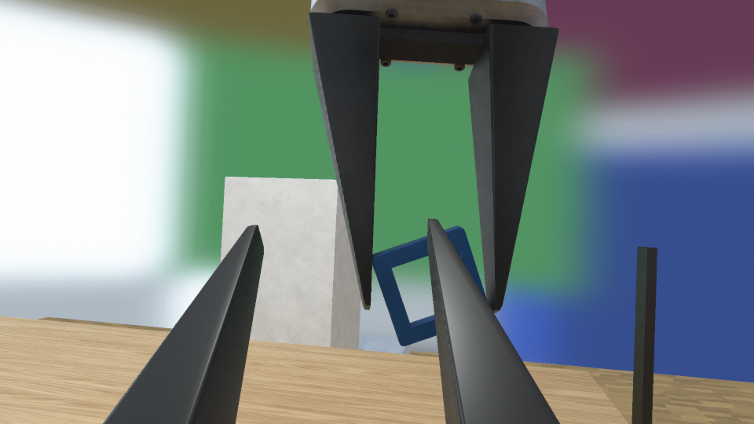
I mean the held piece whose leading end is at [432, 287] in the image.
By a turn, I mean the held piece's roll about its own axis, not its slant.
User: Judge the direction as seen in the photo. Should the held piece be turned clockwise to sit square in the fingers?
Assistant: Yes

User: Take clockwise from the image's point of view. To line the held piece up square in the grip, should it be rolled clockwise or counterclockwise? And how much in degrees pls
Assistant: 21° clockwise

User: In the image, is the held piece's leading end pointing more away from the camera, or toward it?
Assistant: Toward

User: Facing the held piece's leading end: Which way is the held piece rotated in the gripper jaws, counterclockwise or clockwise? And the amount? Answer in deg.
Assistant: 21° counterclockwise

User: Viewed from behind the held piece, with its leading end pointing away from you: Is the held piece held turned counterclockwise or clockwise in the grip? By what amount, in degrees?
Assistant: 21° clockwise
